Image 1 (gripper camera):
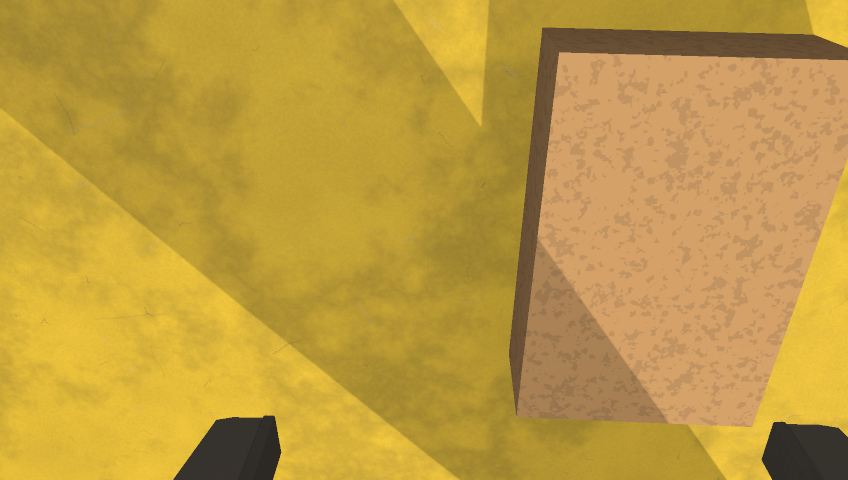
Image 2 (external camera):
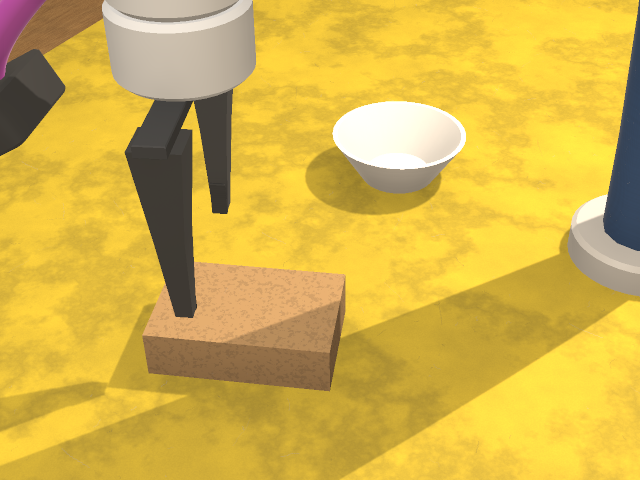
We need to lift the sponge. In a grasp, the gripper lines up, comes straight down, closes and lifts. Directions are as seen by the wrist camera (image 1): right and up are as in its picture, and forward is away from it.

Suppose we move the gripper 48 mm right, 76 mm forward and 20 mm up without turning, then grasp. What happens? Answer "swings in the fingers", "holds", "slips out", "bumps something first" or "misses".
holds
